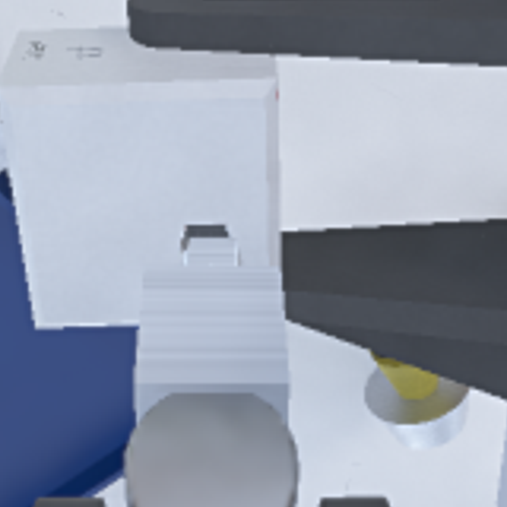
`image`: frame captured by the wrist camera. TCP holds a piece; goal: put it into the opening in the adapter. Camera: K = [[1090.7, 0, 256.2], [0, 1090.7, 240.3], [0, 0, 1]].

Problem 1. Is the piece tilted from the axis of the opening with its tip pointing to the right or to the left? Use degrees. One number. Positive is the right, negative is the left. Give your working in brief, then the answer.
Tip at (212, 250)
20 mm back along its center line: (212, 420)
If it were straight, that would be at (211, 407)
The difference has a component of 0.9 px to the right
At about 14.34 px/mm, that's 0.9 / 14.34 = 0.1 mm
Its rear end leans asin(0.1 / 20) = 0° that way
=> 0
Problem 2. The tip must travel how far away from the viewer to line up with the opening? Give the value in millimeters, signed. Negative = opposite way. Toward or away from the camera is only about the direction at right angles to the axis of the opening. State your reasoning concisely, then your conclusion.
Tip at (212, 250), opening at (205, 239)
Gap along the axis ≈ 17.4 mm
Pushed straight in, it lands at (213, 154)
Its miss has a component of 84.5 px toward the viewer
Scale that way ≈ 8.59 px/mm
Offset = 84.5 / 8.59 = 9.8 mm
=> +9.8
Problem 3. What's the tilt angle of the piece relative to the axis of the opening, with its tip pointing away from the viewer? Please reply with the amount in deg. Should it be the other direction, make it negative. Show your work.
Tip at (212, 250)
20 mm back along its center line: (212, 420)
If it were straight, that would be at (211, 407)
The difference has a component of 13.7 px away from the viewer
At about 10.88 px/mm, that's 13.7 / 10.88 = 1.3 mm
Its rear end leans asin(1.3 / 20) = 4° that way, so its tip points toward the viewer
=> -4
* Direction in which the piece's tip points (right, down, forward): [-0.03, -0.59, 0.81]
